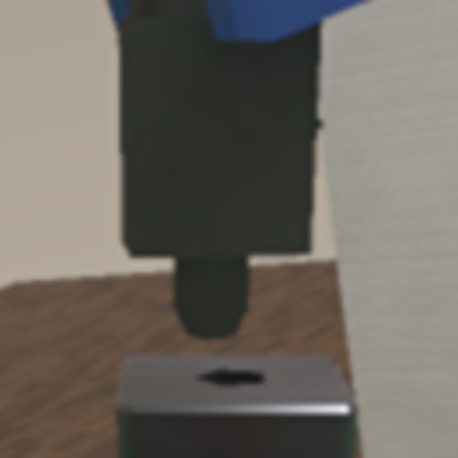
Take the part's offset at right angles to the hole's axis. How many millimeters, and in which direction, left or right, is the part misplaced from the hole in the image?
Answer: 1.6 mm, left
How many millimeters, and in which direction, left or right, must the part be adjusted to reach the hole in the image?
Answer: 1.6 mm, right
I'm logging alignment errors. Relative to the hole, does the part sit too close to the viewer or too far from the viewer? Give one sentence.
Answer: It sits too close to the viewer.
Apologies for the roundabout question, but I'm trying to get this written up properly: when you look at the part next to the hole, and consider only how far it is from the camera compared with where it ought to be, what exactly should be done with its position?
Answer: Move it farther from the camera
